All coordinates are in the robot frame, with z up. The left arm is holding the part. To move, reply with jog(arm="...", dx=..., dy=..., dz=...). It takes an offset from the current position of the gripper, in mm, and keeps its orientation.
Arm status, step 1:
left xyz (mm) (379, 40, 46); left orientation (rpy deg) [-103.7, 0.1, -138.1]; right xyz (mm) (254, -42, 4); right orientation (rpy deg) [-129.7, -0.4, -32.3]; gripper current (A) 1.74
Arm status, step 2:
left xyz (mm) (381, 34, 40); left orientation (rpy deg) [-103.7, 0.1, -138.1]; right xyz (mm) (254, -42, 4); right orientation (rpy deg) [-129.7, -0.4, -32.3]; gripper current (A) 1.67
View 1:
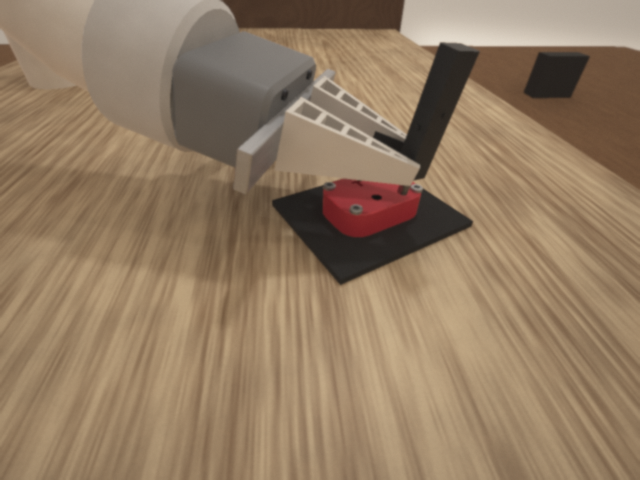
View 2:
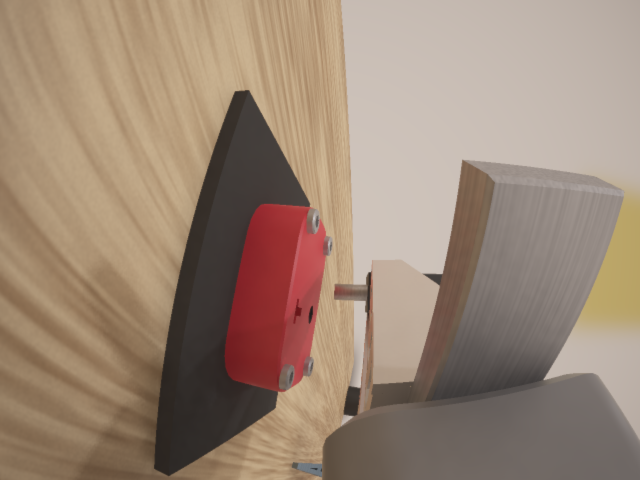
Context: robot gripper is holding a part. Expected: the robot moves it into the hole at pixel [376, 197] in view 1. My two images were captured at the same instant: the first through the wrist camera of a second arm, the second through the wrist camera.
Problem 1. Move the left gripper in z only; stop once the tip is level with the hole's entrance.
jog(arm="left", dx=0, dy=0, dz=-5)

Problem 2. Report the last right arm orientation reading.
[-129.7, -0.4, -32.3]
